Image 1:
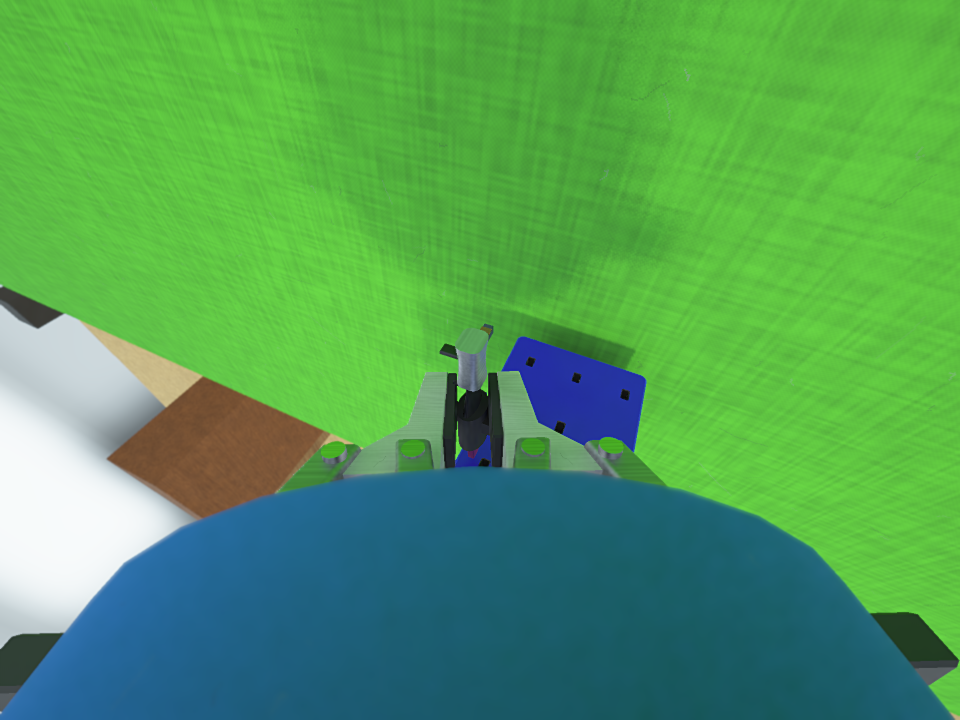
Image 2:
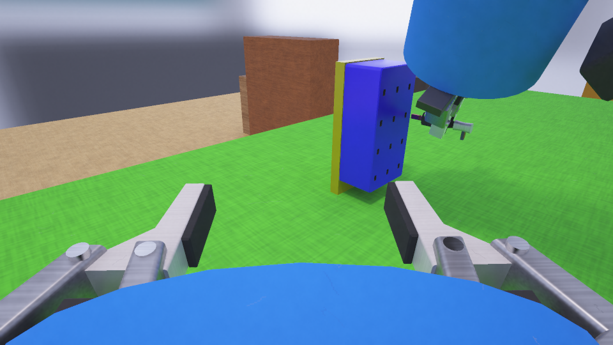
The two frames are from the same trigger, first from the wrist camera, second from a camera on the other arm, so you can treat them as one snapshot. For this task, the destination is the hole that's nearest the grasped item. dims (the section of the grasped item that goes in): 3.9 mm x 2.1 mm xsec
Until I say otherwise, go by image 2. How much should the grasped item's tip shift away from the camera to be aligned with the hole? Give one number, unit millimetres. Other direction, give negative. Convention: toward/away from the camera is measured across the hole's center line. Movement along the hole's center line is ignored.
-4.2
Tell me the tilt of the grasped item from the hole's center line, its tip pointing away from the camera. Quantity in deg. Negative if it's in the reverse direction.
-3
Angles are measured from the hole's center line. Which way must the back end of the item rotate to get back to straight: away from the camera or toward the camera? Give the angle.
Toward the camera, 3°
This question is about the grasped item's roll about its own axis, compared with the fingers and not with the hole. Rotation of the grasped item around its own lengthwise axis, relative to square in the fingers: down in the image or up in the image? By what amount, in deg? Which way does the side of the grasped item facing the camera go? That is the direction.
Up, 24°
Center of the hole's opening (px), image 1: (483, 465)
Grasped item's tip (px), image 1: (473, 452)
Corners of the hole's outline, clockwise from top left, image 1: (482, 458), (490, 461), (484, 473), (476, 470)
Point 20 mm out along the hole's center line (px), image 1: (487, 433)
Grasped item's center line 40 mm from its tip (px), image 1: (472, 368)
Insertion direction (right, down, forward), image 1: [-0.05, 0.65, 0.76]
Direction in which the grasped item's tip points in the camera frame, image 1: [-0.01, 0.67, 0.74]
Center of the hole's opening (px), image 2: (405, 115)
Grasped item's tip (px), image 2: (411, 116)
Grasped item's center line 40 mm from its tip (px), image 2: (459, 125)
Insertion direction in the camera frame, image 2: [-0.70, -0.30, 0.65]
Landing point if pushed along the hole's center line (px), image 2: (407, 115)
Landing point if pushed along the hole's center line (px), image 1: (472, 457)
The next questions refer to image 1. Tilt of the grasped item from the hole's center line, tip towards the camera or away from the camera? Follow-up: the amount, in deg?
Towards, 2°
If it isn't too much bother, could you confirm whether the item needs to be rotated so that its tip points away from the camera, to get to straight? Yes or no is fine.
Yes
